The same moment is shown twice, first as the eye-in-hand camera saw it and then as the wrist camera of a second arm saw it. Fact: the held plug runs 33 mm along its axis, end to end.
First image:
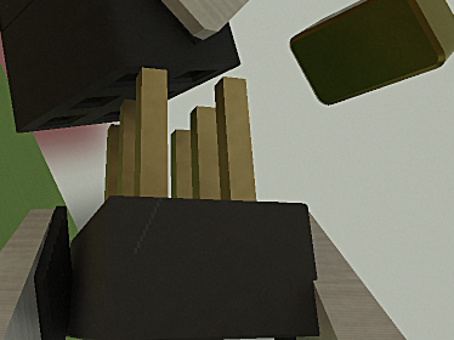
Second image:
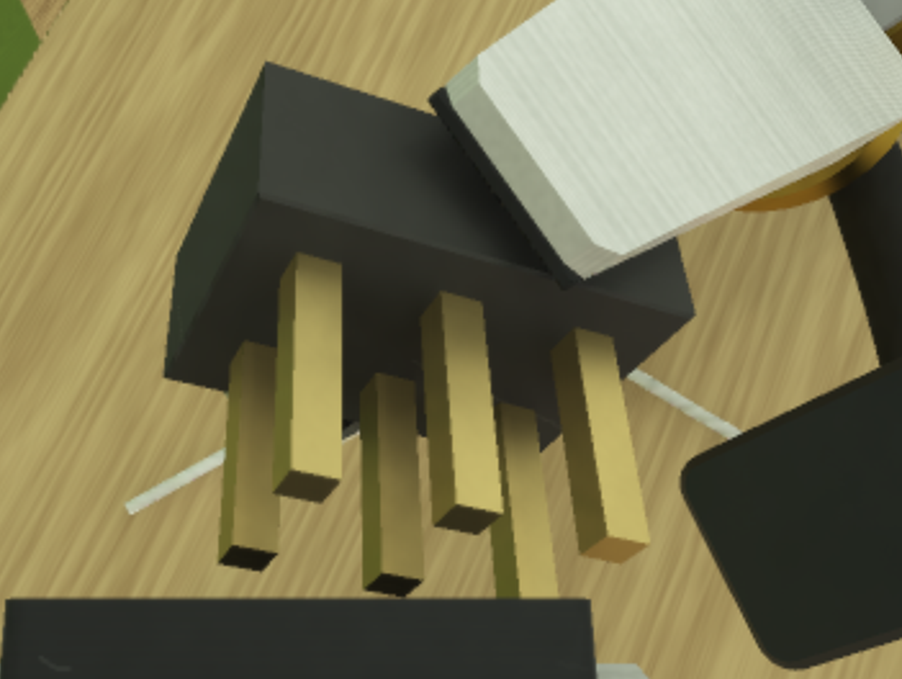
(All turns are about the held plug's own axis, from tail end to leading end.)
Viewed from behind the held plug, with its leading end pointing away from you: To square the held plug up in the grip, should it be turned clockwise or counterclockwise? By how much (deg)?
counterclockwise, 16°
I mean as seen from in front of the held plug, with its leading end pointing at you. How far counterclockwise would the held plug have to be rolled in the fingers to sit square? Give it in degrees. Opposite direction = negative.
-16
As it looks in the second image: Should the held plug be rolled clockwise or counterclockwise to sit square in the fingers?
clockwise
